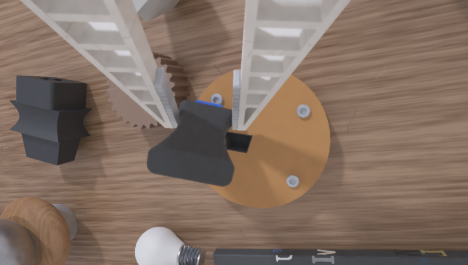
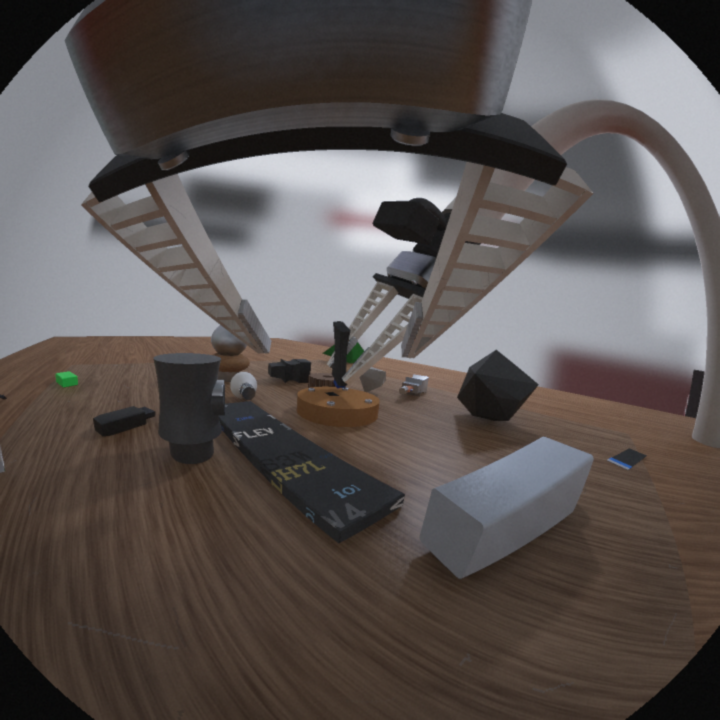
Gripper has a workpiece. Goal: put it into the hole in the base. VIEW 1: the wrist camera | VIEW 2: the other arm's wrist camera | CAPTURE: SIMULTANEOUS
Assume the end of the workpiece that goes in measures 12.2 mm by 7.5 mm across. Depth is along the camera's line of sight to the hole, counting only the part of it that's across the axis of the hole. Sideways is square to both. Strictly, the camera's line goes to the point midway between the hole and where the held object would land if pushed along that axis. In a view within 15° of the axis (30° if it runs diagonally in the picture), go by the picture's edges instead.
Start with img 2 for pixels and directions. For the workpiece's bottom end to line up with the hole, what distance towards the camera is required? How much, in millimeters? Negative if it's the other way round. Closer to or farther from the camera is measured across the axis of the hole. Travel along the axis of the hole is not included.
19.3
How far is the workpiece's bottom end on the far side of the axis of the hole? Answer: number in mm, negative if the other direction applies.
19.3
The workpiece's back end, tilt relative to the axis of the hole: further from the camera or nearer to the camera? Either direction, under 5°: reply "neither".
Nearer
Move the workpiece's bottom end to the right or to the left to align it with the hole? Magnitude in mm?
Left, 5.9 mm
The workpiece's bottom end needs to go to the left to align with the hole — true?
Yes
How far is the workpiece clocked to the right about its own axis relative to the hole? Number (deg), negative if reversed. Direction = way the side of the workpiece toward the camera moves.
-8
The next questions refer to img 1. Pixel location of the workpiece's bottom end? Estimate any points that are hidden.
(208, 109)
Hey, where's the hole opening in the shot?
(237, 142)
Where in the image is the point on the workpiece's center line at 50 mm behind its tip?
(193, 157)
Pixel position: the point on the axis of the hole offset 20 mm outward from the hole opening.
(224, 150)
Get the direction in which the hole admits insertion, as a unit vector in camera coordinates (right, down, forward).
[0.28, -0.15, 0.95]
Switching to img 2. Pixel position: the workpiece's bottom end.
(339, 385)
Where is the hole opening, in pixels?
(331, 393)
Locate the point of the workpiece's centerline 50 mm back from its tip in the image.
(341, 332)
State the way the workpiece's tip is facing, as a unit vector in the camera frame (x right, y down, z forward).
[-0.07, 0.89, 0.45]
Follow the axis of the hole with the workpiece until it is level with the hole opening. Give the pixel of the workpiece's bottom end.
(338, 389)
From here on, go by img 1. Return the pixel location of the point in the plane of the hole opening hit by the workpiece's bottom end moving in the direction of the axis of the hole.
(211, 109)
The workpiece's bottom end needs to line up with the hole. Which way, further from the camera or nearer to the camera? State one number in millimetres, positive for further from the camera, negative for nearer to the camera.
-6.2
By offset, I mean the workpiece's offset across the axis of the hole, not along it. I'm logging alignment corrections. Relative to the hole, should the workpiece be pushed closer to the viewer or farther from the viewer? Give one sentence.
It should be pushed closer to the viewer.
